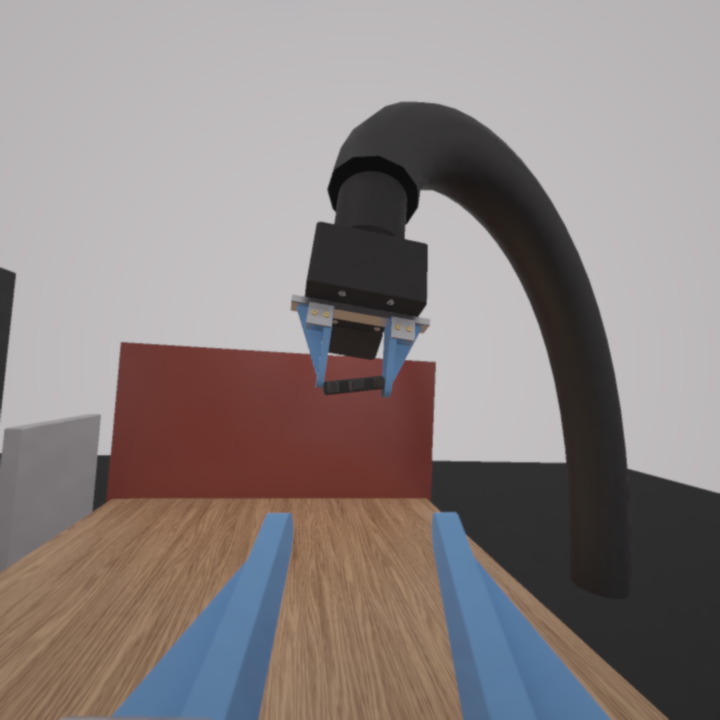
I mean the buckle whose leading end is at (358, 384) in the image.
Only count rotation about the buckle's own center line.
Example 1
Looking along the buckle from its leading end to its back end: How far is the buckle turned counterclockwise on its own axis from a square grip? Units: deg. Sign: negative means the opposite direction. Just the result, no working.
15
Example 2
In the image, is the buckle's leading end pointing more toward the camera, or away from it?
toward
